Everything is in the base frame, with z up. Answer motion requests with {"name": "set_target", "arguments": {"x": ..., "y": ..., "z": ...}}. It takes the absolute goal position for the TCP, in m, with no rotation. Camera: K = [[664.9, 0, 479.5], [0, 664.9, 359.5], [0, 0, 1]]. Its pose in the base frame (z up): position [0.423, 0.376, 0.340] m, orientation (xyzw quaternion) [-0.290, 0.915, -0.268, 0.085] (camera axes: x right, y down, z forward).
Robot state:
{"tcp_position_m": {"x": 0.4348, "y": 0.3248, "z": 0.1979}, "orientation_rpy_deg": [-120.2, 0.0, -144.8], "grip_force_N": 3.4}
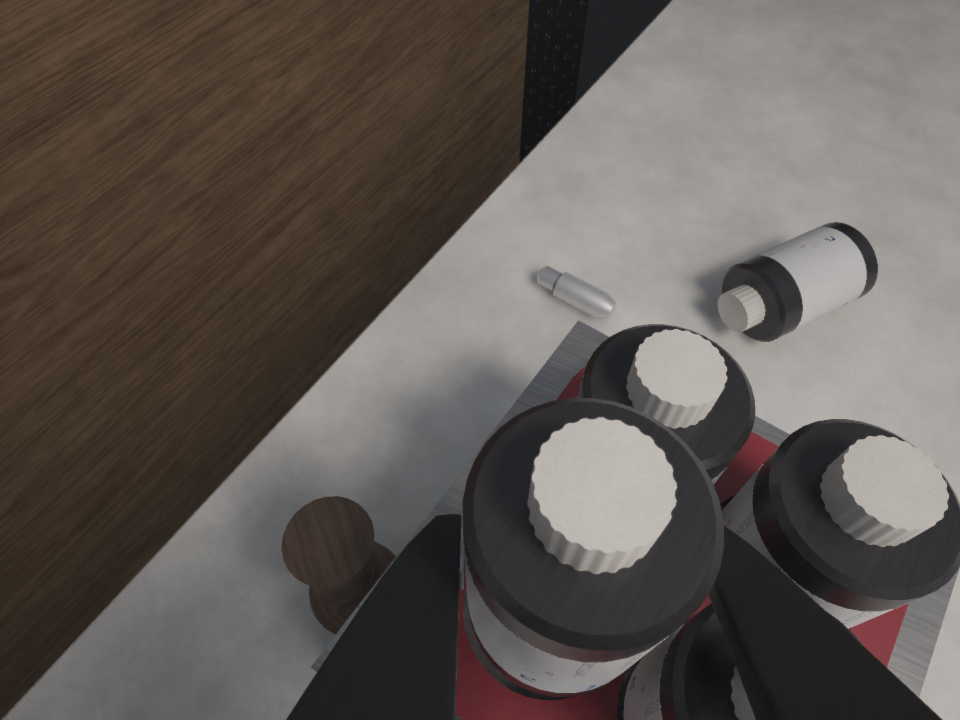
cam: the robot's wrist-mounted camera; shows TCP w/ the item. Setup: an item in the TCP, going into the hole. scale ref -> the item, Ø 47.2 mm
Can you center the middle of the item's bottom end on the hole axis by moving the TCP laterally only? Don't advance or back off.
{"name": "set_target", "arguments": {"x": 0.4373, "y": 0.3211, "z": 0.1979}}

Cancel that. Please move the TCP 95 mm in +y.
{"name": "set_target", "arguments": {"x": 0.4348, "y": 0.4198, "z": 0.1979}}
